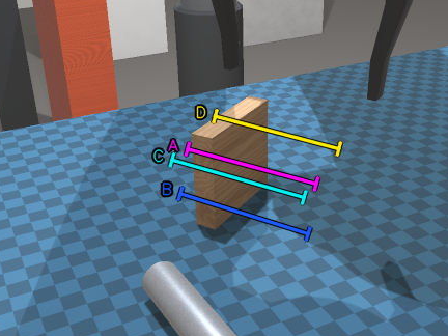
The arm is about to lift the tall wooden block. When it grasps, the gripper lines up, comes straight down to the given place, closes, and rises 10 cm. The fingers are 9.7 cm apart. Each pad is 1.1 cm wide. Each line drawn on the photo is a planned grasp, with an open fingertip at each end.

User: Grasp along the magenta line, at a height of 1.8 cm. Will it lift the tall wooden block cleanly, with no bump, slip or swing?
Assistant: Yes.
